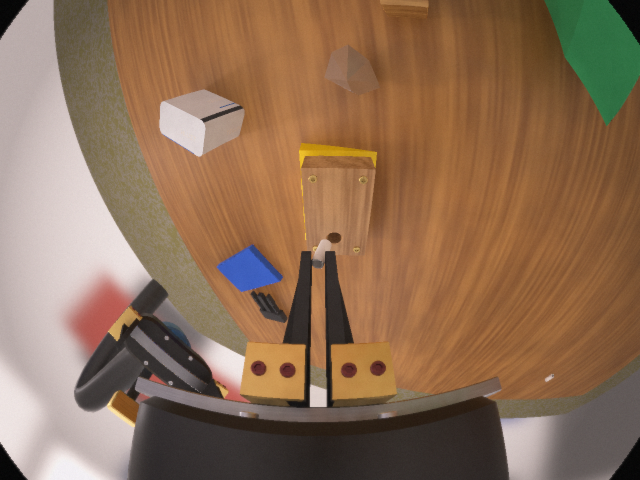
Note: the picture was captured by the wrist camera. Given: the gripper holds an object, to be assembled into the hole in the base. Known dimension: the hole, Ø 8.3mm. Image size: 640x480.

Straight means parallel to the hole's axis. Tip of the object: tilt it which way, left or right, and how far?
14° to the left
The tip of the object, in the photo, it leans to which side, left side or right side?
right
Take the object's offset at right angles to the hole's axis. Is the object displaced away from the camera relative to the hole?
No
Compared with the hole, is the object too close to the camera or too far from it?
Too close
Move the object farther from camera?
Yes
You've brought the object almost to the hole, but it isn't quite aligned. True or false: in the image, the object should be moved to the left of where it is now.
False
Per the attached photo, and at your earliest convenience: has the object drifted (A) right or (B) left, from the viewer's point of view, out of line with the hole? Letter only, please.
B
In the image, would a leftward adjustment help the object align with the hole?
No
